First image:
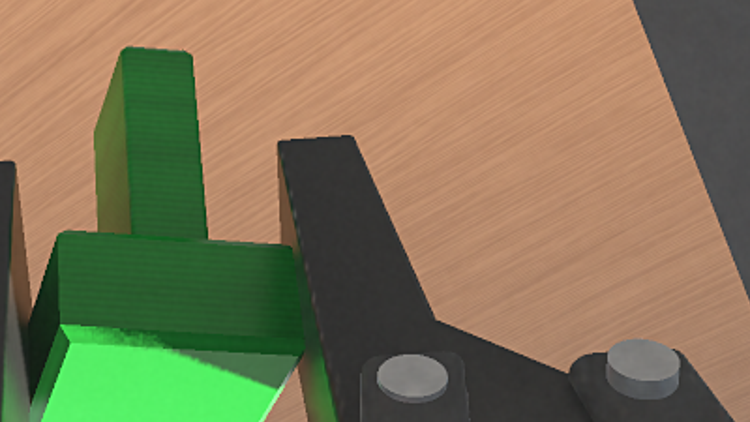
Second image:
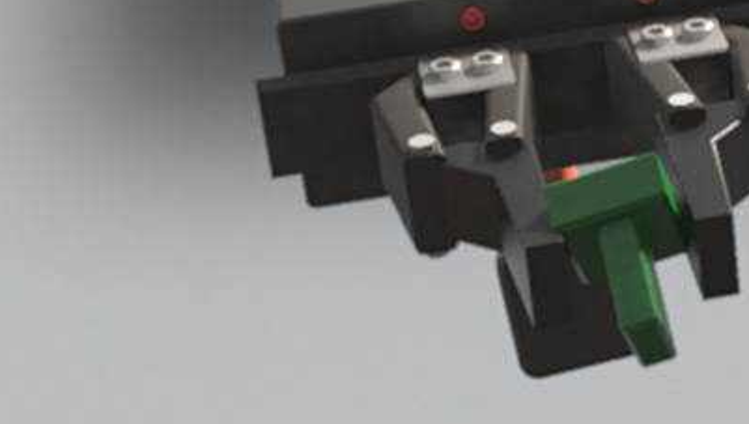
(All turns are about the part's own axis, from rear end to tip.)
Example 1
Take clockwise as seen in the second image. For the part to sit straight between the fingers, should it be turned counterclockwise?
No

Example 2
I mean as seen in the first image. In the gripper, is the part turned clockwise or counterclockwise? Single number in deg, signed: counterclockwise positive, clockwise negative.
-14

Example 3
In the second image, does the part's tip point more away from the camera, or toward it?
Toward
